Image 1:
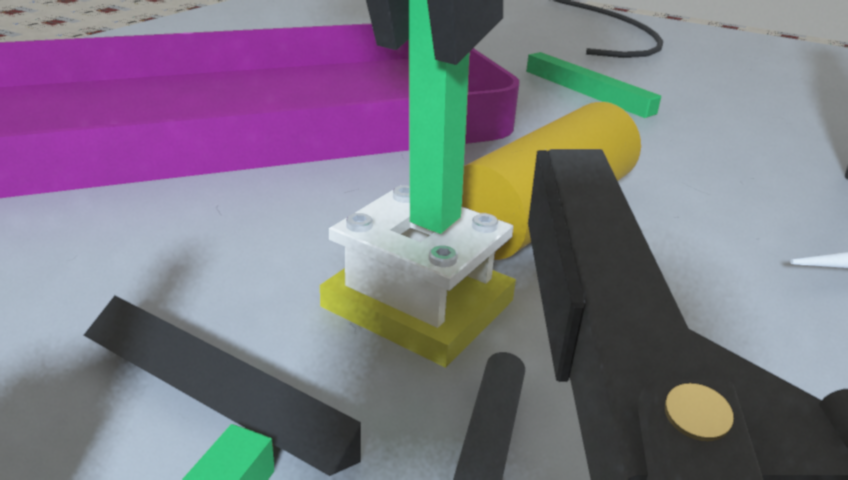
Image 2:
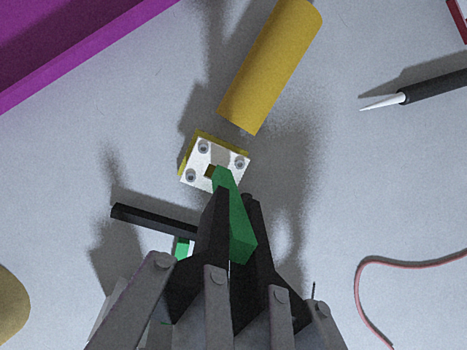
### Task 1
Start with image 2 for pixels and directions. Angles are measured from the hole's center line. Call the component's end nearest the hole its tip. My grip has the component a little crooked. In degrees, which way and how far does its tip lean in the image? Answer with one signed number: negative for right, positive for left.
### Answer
-2°

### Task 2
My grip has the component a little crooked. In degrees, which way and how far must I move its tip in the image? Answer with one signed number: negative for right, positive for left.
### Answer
2°

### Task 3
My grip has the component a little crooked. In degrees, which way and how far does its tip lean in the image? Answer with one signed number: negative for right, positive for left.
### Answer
-2°

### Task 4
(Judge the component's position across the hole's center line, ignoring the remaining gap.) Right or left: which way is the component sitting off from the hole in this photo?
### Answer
right

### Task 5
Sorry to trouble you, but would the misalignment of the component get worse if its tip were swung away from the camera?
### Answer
No

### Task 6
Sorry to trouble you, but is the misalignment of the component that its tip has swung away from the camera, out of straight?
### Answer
No

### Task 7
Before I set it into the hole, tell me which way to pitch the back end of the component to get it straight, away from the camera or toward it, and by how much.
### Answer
Toward the camera by 3°
